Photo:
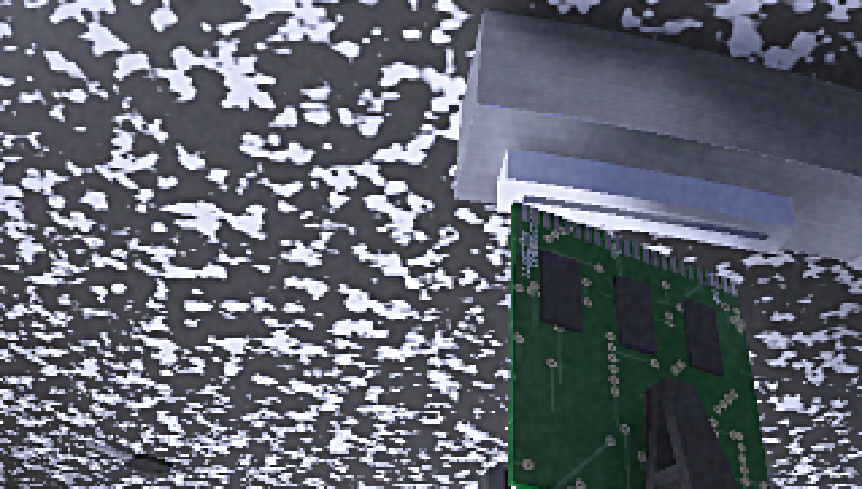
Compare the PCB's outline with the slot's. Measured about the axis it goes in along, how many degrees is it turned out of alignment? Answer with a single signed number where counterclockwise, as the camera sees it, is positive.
-15 degrees
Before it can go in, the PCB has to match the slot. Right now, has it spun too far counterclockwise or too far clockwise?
clockwise
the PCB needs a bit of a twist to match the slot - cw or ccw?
ccw
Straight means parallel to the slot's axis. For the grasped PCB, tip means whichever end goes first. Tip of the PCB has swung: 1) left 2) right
1
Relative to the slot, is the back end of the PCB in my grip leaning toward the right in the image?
Yes
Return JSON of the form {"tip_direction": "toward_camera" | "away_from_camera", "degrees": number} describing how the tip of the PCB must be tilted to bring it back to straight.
{"tip_direction": "toward_camera", "degrees": 8}
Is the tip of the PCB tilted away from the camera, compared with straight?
Yes
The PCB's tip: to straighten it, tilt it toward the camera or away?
Toward, by 8°.
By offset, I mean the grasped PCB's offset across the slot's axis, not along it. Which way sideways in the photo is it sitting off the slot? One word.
left
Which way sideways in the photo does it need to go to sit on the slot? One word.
right
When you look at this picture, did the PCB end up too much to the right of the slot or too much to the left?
left
